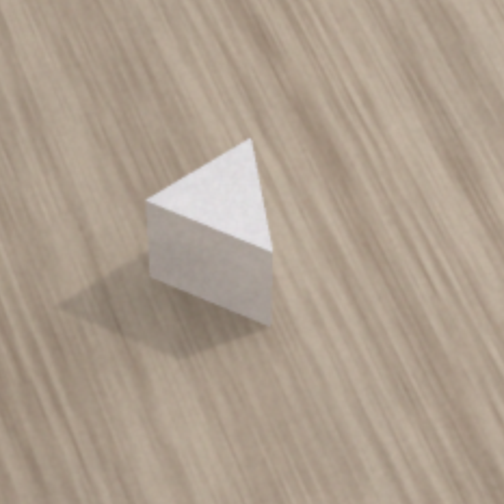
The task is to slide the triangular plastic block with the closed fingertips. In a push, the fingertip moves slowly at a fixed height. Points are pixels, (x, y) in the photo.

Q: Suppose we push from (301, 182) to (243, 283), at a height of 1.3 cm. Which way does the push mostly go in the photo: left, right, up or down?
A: down

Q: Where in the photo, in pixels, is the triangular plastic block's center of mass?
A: (223, 235)

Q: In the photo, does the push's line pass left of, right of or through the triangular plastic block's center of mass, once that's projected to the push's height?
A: Right of it

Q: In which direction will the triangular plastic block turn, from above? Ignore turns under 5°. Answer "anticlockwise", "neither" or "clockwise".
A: clockwise
